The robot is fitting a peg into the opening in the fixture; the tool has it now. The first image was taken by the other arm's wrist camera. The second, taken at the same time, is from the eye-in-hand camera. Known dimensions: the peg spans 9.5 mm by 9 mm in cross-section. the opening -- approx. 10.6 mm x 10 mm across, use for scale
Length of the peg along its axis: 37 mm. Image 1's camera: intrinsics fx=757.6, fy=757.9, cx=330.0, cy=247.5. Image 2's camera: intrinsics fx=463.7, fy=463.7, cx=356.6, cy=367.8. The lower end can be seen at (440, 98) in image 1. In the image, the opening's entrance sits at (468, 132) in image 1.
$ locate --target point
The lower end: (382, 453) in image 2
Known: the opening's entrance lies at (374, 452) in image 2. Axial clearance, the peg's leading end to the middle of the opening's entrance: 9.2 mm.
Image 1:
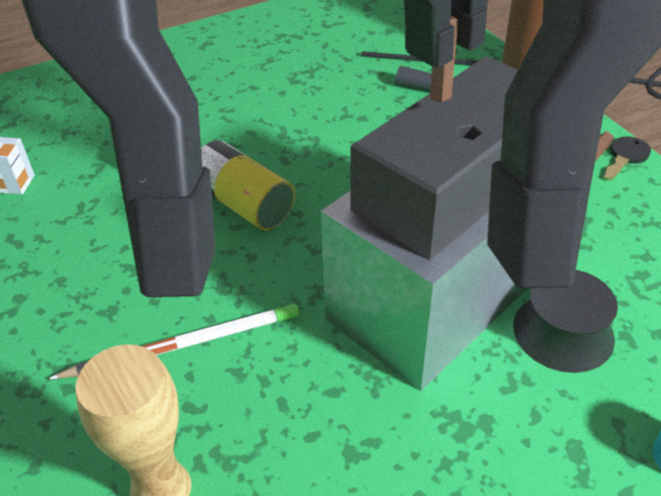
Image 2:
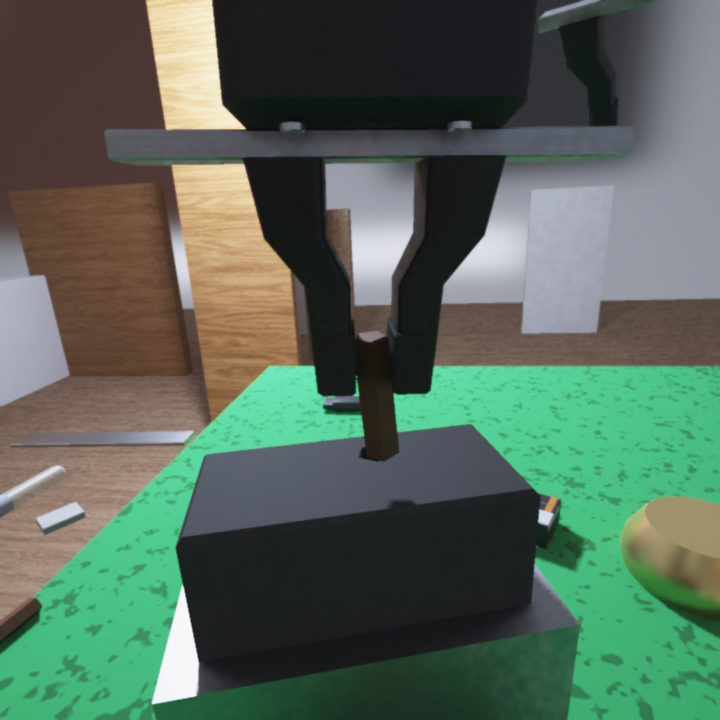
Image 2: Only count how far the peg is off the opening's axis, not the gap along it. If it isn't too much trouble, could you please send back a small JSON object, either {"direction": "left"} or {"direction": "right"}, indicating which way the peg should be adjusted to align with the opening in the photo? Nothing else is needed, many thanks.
{"direction": "left"}
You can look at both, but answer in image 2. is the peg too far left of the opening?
no
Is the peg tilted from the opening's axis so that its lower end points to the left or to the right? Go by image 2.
right
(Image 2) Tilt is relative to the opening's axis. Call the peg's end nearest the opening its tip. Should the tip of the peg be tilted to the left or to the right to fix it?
The tip should be tilted to the left.
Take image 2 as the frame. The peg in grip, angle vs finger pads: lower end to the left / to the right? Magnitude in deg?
6 deg right
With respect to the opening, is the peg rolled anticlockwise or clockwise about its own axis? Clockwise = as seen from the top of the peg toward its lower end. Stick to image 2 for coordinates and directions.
clockwise
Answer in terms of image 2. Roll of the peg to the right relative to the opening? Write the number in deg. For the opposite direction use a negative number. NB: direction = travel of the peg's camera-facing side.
-7
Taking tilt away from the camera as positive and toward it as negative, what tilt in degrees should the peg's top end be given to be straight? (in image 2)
+6°
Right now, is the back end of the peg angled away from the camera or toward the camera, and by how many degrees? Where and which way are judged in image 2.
Toward the camera, 6 degrees
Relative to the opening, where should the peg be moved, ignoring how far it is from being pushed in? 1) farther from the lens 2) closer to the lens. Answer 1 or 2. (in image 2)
1
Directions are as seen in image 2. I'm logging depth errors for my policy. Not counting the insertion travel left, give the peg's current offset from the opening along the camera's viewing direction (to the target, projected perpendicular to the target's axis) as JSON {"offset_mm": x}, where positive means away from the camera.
{"offset_mm": -17}
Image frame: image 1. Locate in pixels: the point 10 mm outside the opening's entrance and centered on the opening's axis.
(471, 113)
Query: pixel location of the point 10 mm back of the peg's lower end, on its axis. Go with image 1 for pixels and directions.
(441, 77)
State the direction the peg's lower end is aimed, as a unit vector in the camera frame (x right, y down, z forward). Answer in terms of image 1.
[0.02, 0.79, 0.62]
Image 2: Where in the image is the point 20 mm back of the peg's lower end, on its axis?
(375, 392)
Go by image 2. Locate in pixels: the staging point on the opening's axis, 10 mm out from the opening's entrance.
(373, 425)
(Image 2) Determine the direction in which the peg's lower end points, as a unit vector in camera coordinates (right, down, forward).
[0.12, 0.91, 0.41]
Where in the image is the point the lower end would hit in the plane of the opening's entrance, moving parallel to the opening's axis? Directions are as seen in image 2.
(383, 480)
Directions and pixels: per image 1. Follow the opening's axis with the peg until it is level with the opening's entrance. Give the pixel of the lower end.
(438, 115)
